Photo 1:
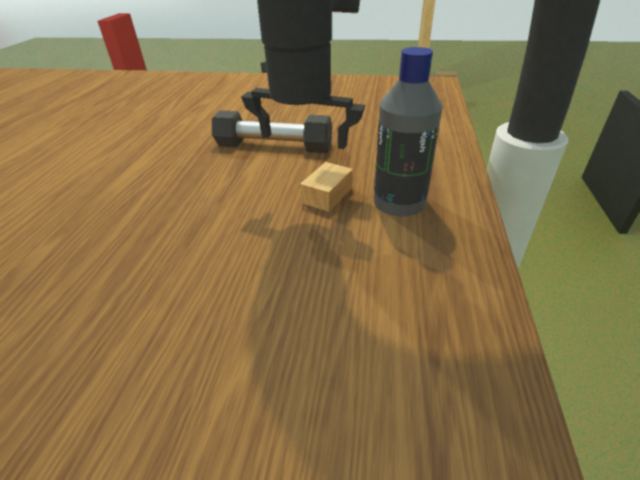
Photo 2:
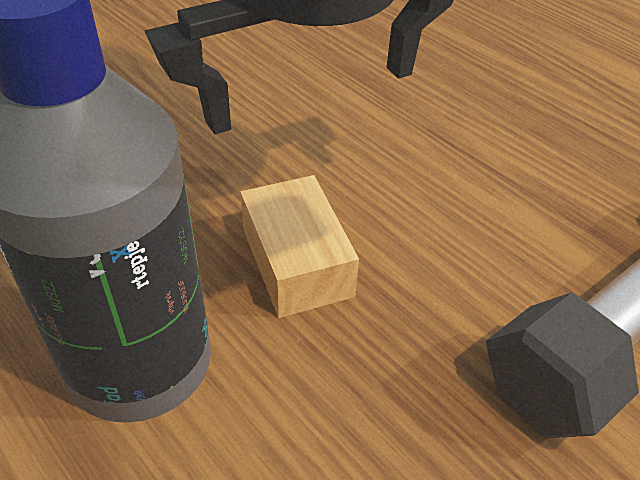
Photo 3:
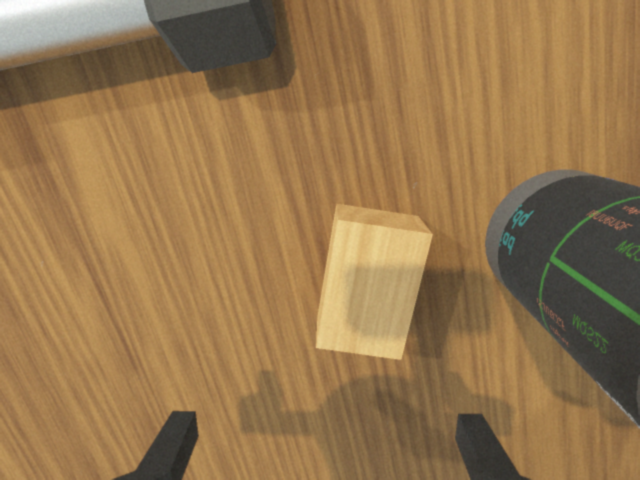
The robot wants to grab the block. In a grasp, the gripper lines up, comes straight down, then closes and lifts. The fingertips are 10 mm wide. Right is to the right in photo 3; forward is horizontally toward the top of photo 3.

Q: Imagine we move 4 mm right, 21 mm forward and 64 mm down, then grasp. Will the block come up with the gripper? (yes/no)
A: yes

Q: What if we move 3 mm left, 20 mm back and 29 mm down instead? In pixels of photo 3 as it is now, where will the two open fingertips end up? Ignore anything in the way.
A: (216, 410) and (421, 412)

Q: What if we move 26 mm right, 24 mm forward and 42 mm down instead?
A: (290, 292) and (497, 293)
